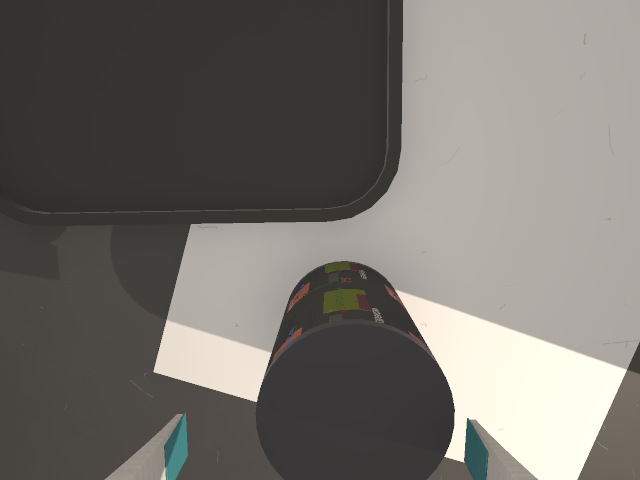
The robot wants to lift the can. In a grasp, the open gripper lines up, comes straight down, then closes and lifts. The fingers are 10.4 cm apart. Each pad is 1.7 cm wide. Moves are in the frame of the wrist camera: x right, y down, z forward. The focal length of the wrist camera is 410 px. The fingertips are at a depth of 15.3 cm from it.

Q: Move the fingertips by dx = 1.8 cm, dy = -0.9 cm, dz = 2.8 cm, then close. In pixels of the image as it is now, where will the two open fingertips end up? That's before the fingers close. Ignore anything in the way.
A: [246, 383] and [483, 388]

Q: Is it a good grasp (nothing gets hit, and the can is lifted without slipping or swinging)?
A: Yes.
